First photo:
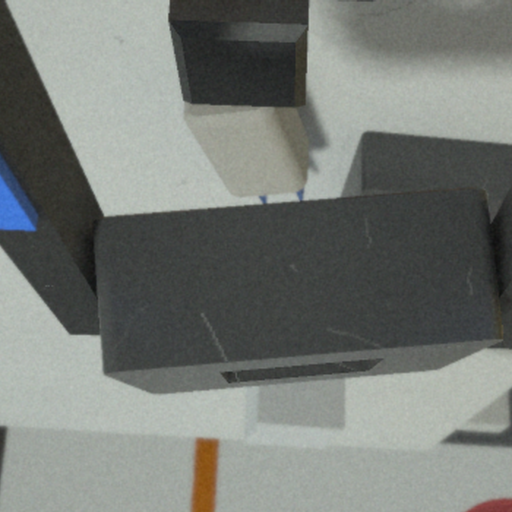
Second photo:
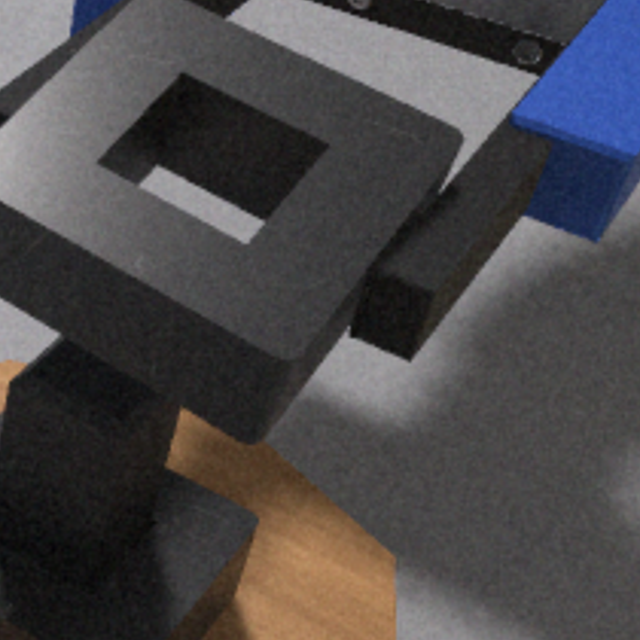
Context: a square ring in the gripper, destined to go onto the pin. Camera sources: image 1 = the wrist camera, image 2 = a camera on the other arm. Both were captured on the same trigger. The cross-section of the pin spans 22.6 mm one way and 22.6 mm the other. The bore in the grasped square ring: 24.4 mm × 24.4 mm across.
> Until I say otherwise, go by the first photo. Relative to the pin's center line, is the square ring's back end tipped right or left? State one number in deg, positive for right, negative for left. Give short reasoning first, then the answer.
Leading end at (289, 244)
20 mm back along its center line: (300, 366)
If it were straight, that would be at (284, 361)
The difference has a component of 16.5 px right
At about 6.33 px/mm, that's 16.5 / 6.33 = 2.6 mm
Its back end leans asin(2.6 / 20) = 7° that way, so its leading end points left
Final answer: 7

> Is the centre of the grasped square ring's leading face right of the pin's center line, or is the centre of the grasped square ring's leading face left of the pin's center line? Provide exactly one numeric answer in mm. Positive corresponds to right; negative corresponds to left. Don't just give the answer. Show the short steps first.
Leading end at (289, 244), pin at (241, 75)
Gap along the axis ≈ 31.3 mm
Pushed straight on, it lands at (294, 80)
Its miss has a component of 54.1 px right
Scale that way ≈ 5.8 px/mm
Offset = 54.1 / 5.8 = 9.3 mm
Final answer: 9.3

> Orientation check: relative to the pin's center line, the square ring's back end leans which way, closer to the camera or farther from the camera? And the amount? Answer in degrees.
13° farther

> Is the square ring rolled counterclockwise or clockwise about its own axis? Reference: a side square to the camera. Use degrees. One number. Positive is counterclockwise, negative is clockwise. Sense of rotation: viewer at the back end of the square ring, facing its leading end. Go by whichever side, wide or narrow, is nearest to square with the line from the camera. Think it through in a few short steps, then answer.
Across its leading end, its midline runs from (122, 257) to (452, 231)
Square to the camera, that would run from (123, 258) to (453, 229)
So it's rolled about 2° clockwise
Final answer: -2

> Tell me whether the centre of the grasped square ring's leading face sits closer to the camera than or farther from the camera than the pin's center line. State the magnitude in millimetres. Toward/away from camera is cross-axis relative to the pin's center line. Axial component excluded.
0.4 mm farther

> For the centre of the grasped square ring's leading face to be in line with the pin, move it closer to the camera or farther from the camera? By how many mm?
0.4 mm closer
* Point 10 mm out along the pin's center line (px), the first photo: (238, 125)
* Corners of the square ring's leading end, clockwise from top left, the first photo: (88, 216), (491, 185), (426, 263), (146, 286)
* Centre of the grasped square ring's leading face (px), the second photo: (184, 245)
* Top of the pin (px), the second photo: (101, 369)
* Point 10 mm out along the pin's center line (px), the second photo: (111, 324)
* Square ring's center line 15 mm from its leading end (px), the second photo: (204, 180)
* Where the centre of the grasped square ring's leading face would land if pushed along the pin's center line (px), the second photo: (147, 396)
